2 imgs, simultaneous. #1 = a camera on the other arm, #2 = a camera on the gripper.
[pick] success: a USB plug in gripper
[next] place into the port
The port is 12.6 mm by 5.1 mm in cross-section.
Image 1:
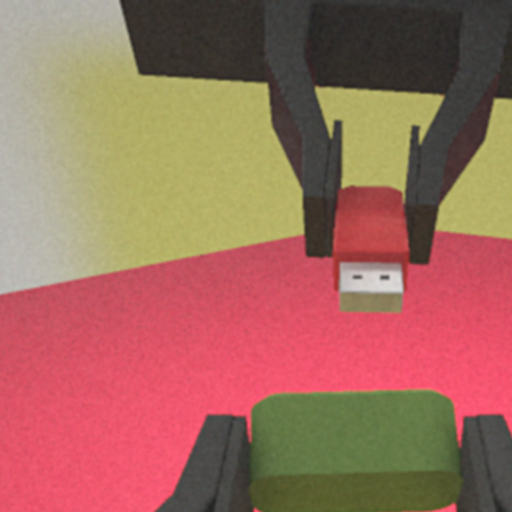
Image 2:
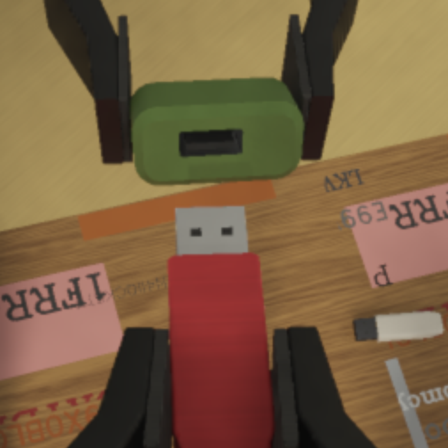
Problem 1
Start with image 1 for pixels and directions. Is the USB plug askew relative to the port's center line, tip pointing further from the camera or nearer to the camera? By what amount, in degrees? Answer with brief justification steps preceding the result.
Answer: Tip at (371,302)
30 mm back along its center line: (369,234)
If it were straight, that would be at (363,187)
The difference has a component of 40.1 px further from the camera
At about 3.65 px/mm, that's 40.1 / 3.65 = 11.0 mm
Its back end leans asin(11.0 / 30) = 22° that way, so its tip points nearer to the camera
=> Nearer, 22 degrees
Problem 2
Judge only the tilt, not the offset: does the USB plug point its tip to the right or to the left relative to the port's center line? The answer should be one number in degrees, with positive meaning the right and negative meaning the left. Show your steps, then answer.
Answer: Tip at (371,302)
30 mm back along its center line: (369,234)
If it were straight, that would be at (363,187)
The difference has a component of 4.3 px to the right
At about 4.72 px/mm, that's 4.3 / 4.72 = 0.9 mm
Its back end leans asin(0.9 / 30) = 2° that way, so its tip points to the left
=> -2
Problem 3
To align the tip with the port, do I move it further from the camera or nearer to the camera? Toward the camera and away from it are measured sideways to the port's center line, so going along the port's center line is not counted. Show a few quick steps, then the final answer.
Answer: Image 1: tip at (371,302), port at (362,406)
Image 2: tip at (209,214), port at (211,143)
Let g be the gap along the axis, d the offset away from image 1's camera, and s the offset to the right in image 1
s ≈ 2.7 mm
In image 1 it looks 19.3 mm out along the axis: 0.85 g - 0.53 d + 0.01 s = 19.3
In image 2 it looks 11.4 mm out along the axis: 0.39 g + 0.88 d - 0.29 s = 11.4
Solving: g = 24.5 mm, d = 3.0 mm
=> Nearer
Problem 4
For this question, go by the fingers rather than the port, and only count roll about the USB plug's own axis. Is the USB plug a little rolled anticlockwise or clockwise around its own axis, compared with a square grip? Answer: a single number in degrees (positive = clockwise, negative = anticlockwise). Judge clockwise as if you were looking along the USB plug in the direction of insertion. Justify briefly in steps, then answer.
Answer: Across its tip, its midline runs from (339,302) to (402,303)
Square in the fingers, that would run from (339,301) to (402,304)
So it's rolled about 2° clockwise
=> 2
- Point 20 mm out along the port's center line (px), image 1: (356,312)
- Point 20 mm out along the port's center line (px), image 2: (223,187)
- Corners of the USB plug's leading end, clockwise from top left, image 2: (174,206), (244,205), (243,222), (175,224)
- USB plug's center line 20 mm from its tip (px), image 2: (215,309)
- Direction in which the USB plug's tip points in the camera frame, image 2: [-0.05, -0.88, 0.48]
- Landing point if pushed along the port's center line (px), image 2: (196,157)
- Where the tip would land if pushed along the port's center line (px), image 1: (378,414)
